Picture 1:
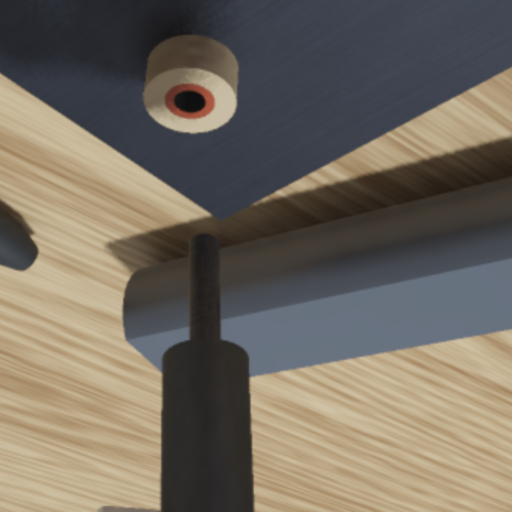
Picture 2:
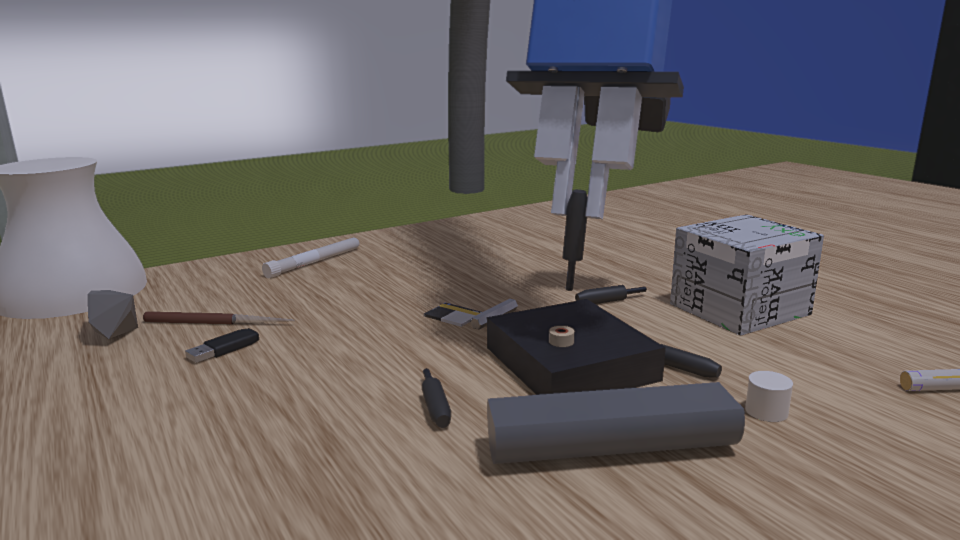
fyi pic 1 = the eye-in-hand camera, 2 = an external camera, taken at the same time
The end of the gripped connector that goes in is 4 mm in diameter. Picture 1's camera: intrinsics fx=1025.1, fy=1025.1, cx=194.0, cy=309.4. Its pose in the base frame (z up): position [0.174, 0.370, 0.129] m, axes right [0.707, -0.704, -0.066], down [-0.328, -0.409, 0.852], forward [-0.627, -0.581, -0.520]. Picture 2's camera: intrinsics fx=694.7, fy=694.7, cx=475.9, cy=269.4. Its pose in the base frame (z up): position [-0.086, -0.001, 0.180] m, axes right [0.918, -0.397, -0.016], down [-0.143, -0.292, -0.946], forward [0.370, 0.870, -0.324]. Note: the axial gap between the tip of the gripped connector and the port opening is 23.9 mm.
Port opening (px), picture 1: [189, 101]
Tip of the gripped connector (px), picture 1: [203, 239]
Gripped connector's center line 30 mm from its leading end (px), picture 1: [206, 450]
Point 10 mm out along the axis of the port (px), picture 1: [184, 155]
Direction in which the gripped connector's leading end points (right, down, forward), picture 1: [-0.01, -0.86, 0.52]
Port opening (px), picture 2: [561, 330]
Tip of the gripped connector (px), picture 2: [569, 290]
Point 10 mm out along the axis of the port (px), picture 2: [562, 313]
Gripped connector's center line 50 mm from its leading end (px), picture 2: [578, 198]
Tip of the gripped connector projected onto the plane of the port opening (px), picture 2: [567, 331]
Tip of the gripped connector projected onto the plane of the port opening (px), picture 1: [214, 103]
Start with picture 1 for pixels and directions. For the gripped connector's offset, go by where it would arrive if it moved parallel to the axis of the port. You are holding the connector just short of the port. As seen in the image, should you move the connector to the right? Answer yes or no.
No
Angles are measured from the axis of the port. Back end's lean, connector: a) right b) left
a
